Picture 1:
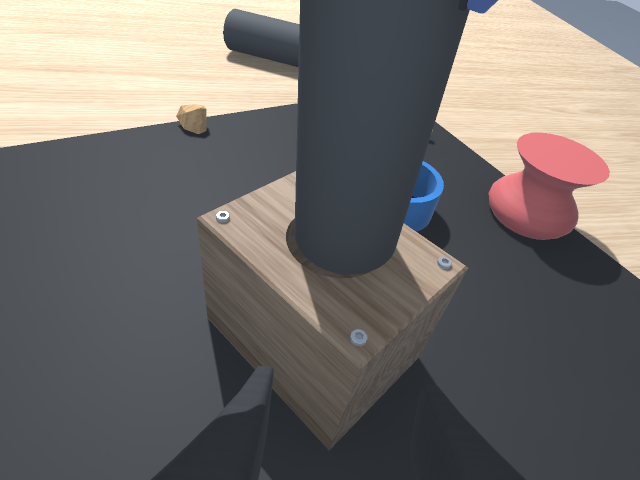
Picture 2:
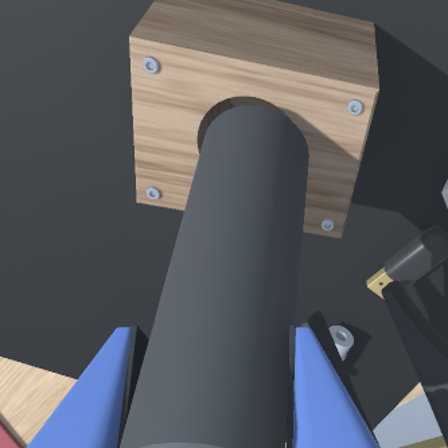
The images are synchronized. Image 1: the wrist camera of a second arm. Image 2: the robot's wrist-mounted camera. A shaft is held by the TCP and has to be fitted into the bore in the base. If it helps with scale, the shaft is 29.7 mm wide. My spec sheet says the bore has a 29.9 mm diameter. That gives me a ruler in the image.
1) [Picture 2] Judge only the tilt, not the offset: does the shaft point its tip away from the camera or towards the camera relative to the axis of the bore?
towards

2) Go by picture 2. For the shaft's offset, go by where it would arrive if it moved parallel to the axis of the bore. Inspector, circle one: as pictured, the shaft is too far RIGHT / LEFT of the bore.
Right

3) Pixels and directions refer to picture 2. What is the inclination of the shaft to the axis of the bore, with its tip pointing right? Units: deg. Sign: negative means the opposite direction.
-1

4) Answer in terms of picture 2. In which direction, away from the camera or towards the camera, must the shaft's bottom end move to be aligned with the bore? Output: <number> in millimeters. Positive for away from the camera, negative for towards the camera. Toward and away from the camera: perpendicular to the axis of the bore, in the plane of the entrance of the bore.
+1.2
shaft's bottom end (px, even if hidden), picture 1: (345,237)
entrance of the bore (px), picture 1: (336,239)
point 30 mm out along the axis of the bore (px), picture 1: (354,153)
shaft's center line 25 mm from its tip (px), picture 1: (356,171)
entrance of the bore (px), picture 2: (249,147)
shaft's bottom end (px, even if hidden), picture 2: (257,150)
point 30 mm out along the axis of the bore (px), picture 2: (235,206)
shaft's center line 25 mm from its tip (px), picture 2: (247,207)
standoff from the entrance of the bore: 2.2 mm
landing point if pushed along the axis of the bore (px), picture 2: (258,146)
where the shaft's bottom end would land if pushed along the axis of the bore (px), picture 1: (344,242)
